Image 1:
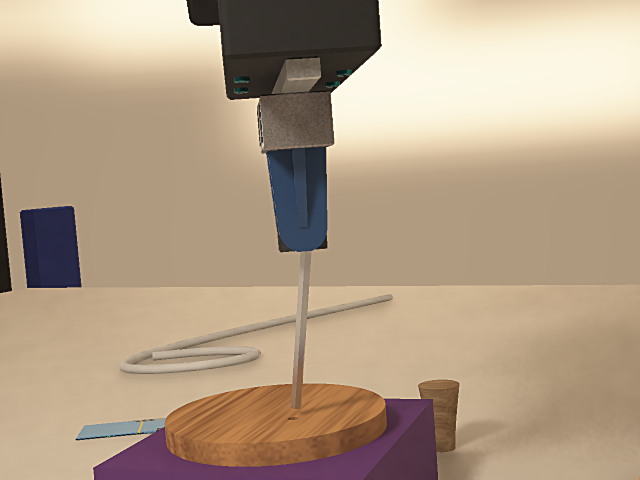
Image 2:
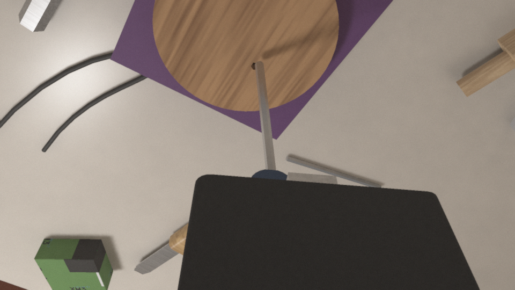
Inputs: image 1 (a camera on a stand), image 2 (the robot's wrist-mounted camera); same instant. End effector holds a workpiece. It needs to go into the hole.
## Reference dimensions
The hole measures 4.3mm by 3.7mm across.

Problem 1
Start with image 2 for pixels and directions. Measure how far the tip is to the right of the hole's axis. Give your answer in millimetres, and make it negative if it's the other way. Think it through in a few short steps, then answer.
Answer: Tip at x=259, y=63, hole at x=255, y=66
Gap along the axis ≈ 3.3 mm
Pushed straight in, it lands at x=259, y=60
Its miss has a component of 3.8 px right
Scale that way ≈ 2.15 px/mm
Offset = 3.8 / 2.15 = 1.8 mm
Answer: 1.8
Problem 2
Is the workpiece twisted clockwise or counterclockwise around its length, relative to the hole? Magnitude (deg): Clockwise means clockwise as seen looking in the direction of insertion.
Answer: Unclear from this view: probably between 2 deg clockwise and 29 deg counterclockwise. I'd look again from closer, or from another side.
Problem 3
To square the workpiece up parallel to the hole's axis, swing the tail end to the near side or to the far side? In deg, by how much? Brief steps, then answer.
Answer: If it were straight, the workpiece would be seen about 29° from end-on
It's seen about 46° from end-on
Its tail end leans 46 - 29 = 17° to the far side, so its tip points to the near side
Answer: near side, 17 deg
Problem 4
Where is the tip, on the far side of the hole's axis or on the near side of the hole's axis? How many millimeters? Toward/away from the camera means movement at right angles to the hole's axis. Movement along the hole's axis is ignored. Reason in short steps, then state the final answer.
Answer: Image 2: tip at x=259, y=63, hole at x=255, y=66
Image 1: tip at x=295, y=406, hole at x=293, y=418
Let g be the gap along the axis, d the offset away from image 2's camera, and s the offset to the right in image 2
s ≈ 1.7 mm
In image 2 it looks -1.2 mm out along the axis: 0.49 g + 0.87 d - 0.01 s = -1.2
In image 1 it looks 4.1 mm out along the axis: 0.97 g - 0.26 d + 0.04 s = 4.1
Solving: g = 3.3 mm, d = -3.2 mm
Answer: near side, 3.2 mm
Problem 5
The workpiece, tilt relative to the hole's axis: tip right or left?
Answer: left
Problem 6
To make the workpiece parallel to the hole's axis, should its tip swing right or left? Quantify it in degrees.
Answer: right, 5 deg
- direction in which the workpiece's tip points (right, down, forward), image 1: [-0.07, 0.94, 0.35]
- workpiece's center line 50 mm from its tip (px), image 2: x=269, y=158
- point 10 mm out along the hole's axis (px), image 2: x=255, y=77
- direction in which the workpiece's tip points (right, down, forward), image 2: [-0.08, -0.84, 0.53]
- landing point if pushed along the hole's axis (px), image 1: x=296, y=415
